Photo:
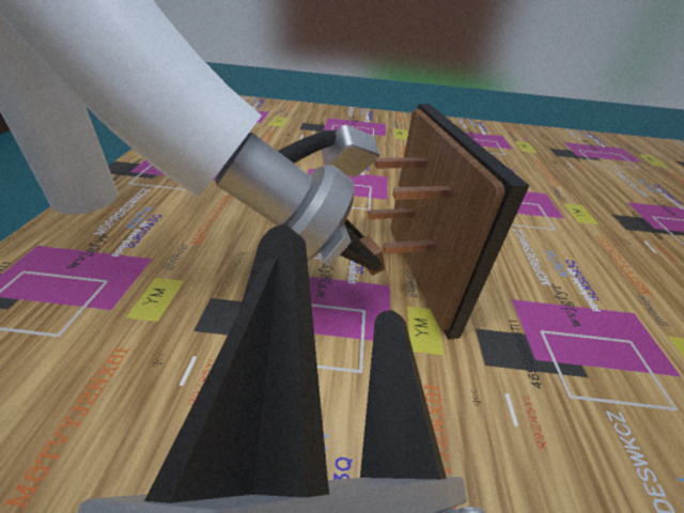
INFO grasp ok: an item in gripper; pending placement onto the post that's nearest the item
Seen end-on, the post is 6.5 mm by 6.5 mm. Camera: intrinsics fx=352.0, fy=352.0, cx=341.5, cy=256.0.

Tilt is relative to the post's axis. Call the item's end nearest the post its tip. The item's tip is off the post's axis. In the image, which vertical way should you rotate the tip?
Down
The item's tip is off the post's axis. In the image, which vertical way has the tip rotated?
Up
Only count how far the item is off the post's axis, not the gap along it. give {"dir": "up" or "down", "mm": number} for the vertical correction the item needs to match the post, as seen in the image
{"dir": "up", "mm": 3}
